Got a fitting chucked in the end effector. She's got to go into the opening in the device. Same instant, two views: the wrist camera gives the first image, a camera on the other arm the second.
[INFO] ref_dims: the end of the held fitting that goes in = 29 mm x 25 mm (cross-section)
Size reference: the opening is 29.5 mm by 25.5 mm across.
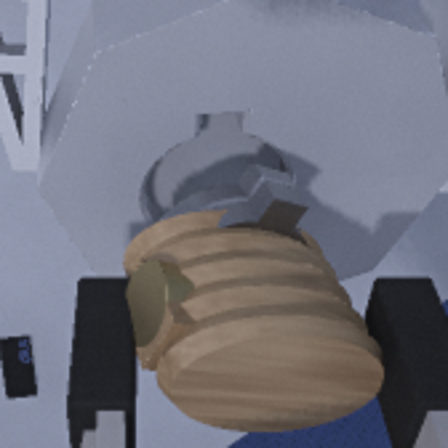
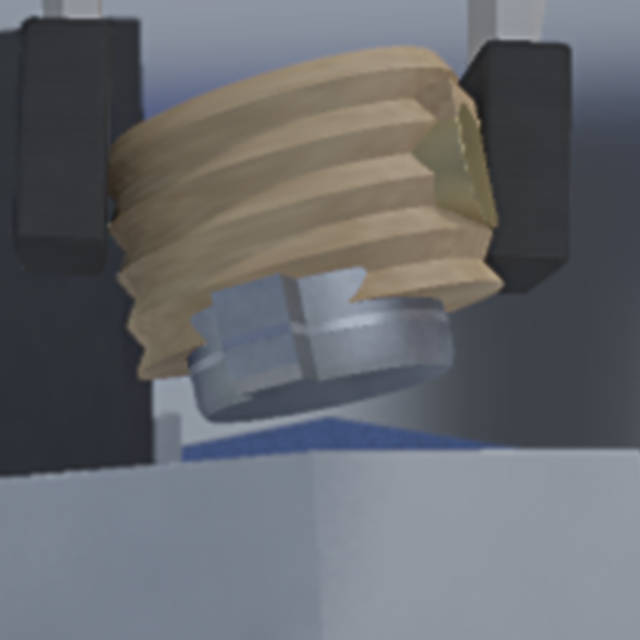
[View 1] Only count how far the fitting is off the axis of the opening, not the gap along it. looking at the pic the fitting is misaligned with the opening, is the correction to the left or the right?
to the right
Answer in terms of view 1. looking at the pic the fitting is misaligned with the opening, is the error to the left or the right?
to the left
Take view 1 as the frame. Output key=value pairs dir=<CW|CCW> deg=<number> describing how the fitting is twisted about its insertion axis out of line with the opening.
dir=CW deg=27.1
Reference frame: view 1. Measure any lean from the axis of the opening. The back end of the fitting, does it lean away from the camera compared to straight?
Yes
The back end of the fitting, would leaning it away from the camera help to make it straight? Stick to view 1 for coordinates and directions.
No
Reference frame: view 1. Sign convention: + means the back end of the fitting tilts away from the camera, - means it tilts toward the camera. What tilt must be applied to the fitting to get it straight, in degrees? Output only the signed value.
-2.4
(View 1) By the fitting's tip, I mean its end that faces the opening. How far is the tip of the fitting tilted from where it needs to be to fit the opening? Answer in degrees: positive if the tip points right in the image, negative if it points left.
-7.9°
